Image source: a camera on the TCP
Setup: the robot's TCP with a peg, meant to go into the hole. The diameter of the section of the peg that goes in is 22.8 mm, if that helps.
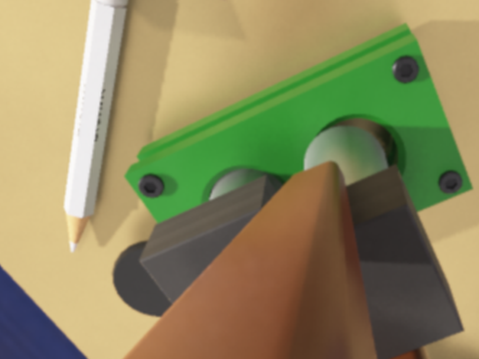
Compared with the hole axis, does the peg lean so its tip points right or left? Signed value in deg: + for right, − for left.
0

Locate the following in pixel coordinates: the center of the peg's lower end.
[345, 164]

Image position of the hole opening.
[357, 161]

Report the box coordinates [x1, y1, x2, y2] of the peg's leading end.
[304, 125, 385, 201]

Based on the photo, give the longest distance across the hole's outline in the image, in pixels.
84

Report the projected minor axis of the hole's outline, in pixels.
77

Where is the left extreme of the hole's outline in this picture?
[316, 167]

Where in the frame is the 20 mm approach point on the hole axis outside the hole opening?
[362, 192]

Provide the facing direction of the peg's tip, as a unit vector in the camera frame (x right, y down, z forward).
[-0.06, -0.52, 0.85]

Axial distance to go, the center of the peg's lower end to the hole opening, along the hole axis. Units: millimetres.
1.0 mm

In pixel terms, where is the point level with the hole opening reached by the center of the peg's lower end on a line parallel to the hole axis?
[344, 163]
